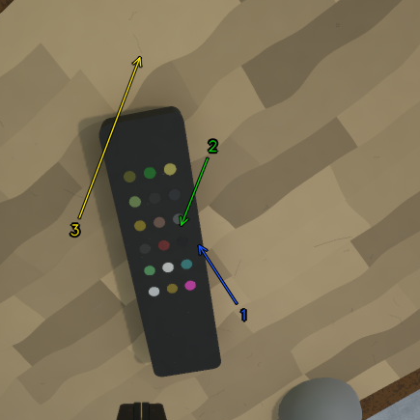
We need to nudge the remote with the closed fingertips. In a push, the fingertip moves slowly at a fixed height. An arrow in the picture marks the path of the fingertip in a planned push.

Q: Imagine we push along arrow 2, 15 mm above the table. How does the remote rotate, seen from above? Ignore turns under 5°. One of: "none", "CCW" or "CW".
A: CCW
